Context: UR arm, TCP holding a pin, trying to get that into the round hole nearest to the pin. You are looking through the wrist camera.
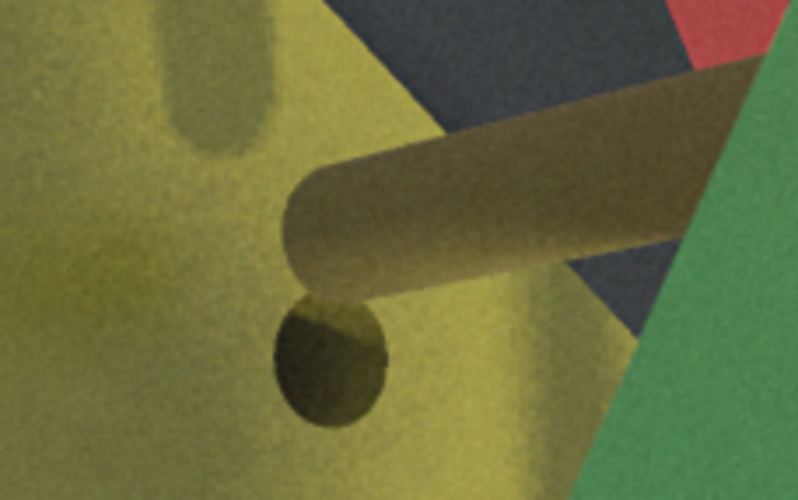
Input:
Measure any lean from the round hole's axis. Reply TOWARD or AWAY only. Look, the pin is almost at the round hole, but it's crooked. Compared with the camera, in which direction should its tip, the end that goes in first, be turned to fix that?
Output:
TOWARD
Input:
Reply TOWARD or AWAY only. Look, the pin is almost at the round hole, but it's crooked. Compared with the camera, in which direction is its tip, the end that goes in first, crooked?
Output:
AWAY
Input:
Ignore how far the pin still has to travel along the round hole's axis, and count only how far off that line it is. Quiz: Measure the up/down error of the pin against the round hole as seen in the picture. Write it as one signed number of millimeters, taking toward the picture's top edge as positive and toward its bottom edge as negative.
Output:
+5.0 mm
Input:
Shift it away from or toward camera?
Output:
Away
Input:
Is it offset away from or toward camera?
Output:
Toward
